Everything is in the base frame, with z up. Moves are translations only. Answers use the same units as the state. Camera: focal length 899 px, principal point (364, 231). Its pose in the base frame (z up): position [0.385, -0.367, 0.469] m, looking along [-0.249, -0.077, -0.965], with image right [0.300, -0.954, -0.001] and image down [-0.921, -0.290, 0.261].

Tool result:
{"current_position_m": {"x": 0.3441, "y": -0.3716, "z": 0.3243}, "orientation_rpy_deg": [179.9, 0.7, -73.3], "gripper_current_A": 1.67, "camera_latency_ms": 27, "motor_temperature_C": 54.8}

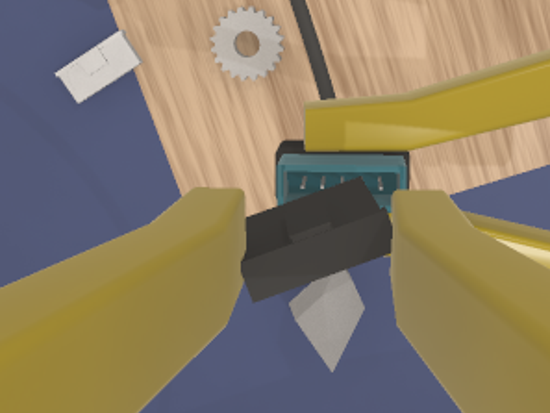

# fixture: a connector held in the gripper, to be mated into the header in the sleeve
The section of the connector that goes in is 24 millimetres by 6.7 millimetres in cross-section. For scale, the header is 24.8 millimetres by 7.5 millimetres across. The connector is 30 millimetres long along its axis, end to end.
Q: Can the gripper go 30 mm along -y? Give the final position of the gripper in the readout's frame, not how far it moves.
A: {"x": 0.3441, "y": -0.4016, "z": 0.3243}
